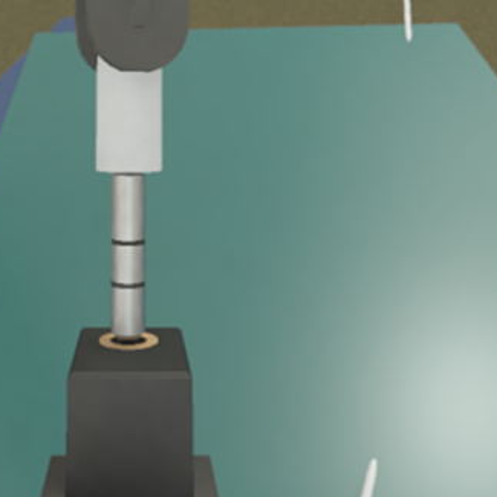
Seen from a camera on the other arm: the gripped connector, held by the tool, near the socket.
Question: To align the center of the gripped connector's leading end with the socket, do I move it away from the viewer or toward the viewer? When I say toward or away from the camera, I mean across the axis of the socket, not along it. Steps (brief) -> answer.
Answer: Leading end at (128, 335), socket at (128, 340)
Gap along the axis ≈ 1.3 mm
Pushed straight in, it lands at (128, 343)
Its miss has a component of 3.5 px toward the viewer
Scale that way ≈ 1.64 px/mm
Offset = 3.5 / 1.64 = 2.1 mm
Answer: Away

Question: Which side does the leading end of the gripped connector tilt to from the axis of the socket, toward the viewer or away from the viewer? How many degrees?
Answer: Away, 1°

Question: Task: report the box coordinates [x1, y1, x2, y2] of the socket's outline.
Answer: [109, 334, 147, 345]

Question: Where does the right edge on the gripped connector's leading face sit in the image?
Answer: (140, 335)

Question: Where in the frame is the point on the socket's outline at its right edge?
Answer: (147, 340)

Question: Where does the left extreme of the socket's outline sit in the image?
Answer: (109, 340)

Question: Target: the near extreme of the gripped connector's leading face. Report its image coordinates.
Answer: (128, 339)

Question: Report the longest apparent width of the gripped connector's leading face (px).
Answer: 24 px

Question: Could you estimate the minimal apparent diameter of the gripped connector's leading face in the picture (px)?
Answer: 7 px

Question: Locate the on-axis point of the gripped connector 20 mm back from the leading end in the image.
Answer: (128, 224)

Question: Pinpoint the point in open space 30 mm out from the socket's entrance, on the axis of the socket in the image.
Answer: (128, 176)

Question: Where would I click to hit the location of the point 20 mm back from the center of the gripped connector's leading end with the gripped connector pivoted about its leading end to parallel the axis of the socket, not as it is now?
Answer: (128, 223)

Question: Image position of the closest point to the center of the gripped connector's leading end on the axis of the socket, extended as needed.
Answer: (128, 332)
